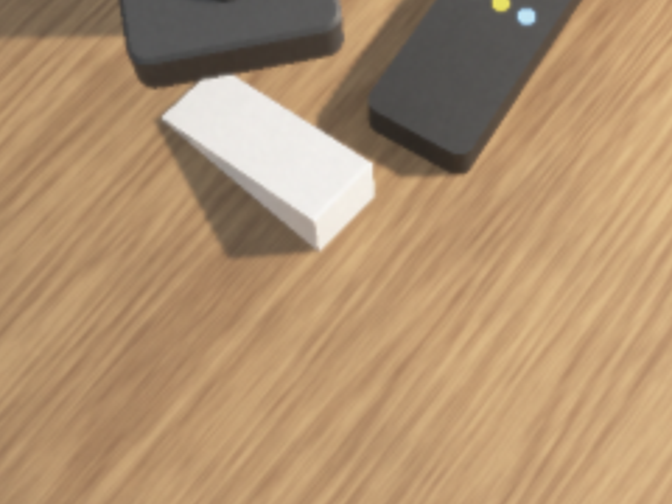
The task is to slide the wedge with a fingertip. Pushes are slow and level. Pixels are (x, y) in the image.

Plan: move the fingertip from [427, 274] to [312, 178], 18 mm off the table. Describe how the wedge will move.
It slides along with almost no turn.
